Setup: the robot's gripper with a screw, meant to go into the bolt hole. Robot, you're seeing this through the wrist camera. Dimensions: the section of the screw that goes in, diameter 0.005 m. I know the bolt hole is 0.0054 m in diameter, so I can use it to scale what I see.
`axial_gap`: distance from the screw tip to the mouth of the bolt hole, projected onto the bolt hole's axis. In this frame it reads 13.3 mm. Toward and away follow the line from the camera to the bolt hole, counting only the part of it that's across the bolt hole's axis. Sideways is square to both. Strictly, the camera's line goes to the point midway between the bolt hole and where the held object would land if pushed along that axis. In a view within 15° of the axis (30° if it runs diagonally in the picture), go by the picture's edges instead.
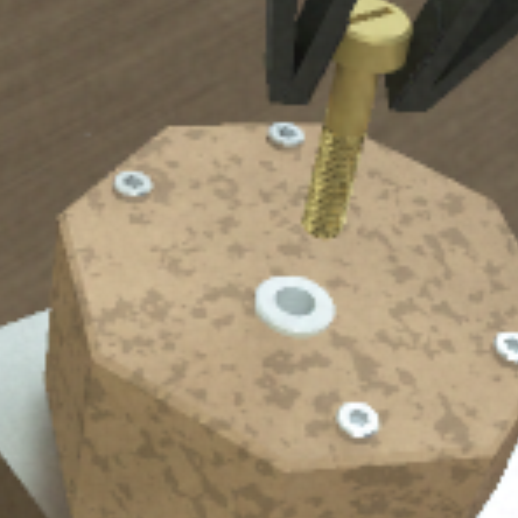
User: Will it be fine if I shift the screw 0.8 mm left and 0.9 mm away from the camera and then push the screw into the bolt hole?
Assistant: Yes. It's already straight, so go ahead.
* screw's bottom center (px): (321, 226)
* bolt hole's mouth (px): (295, 301)
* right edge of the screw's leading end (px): (341, 231)
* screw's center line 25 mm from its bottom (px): (362, 49)
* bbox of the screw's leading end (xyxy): [301, 213, 341, 240]
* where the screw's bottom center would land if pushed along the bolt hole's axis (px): (300, 307)
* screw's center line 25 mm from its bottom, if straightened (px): (364, 49)
